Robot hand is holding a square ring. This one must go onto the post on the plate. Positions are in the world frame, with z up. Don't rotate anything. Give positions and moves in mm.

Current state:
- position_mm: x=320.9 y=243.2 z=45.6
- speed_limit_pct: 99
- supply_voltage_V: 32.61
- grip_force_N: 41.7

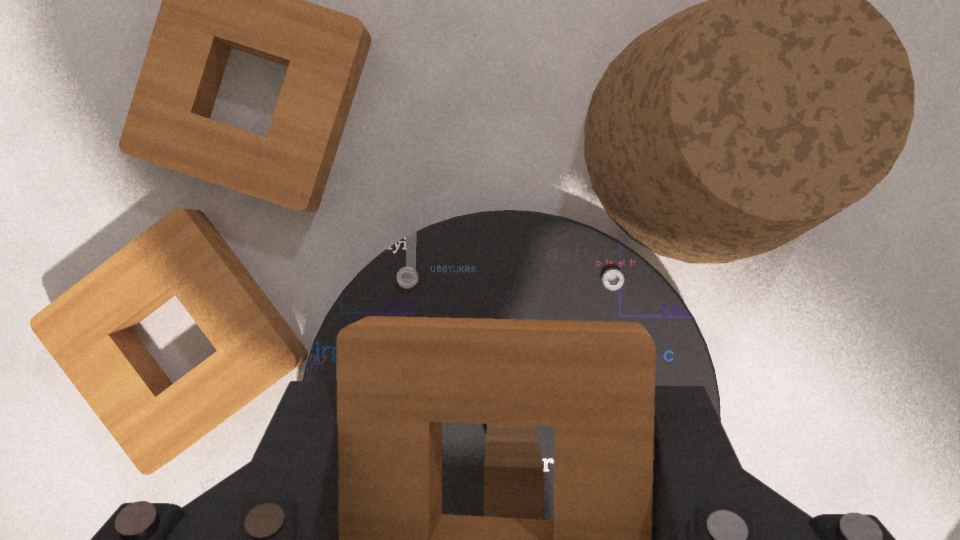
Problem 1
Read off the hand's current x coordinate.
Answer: 320.9
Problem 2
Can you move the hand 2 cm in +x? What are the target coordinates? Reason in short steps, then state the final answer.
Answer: Now at x=320.9 y=243.2 z=45.6
Move by x=20.0 y=0.0 z=0.0
x: 320.9 + 20.0 = 340.9
y: 243.2 + 0.0 = 243.2
z: 45.6 + 0.0 = 45.6
=> x=340.9 y=243.2 z=45.6
